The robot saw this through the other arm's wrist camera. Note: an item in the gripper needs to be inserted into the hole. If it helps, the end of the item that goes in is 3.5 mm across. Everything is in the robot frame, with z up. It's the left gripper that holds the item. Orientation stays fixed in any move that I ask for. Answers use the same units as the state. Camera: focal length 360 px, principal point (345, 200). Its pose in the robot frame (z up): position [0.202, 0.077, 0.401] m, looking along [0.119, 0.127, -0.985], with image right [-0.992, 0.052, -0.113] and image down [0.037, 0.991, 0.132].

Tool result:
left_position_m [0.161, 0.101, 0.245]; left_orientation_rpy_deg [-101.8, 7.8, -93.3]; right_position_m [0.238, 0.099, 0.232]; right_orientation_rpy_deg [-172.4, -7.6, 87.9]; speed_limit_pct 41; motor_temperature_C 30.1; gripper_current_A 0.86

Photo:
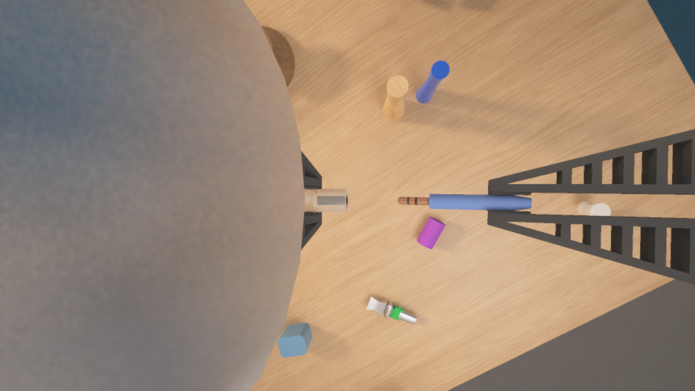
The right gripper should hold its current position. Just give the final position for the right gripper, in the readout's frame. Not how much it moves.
[0.238, 0.099, 0.232]
